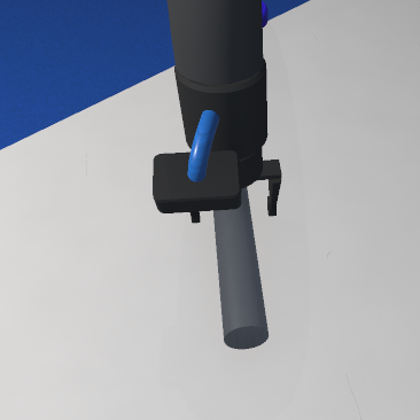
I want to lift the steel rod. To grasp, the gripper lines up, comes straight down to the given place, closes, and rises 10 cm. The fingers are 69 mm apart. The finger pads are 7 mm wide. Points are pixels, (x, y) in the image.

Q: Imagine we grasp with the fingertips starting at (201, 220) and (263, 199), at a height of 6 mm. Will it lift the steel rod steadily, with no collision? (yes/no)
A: no
